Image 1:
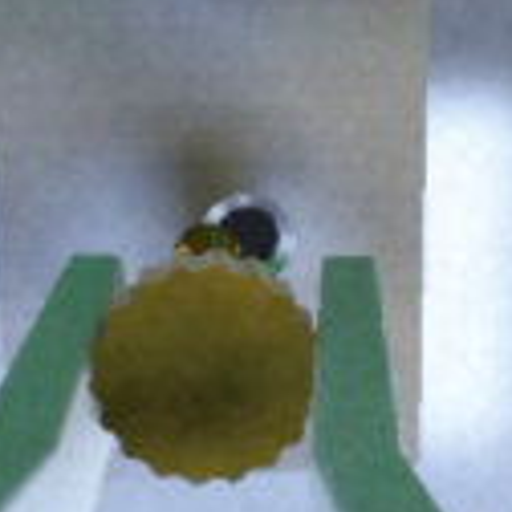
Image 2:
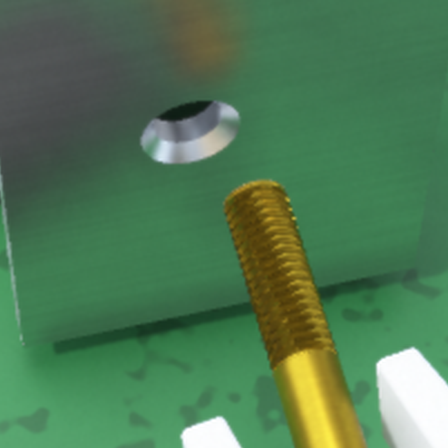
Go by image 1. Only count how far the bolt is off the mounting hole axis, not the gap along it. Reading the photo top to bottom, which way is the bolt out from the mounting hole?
Toward the top
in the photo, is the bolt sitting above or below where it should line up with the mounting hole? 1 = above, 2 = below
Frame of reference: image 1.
1
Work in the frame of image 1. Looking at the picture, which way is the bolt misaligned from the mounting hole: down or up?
Up
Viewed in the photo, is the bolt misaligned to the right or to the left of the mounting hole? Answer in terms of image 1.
Left
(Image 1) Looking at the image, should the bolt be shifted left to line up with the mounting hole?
No
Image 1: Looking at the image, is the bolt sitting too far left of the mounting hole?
Yes
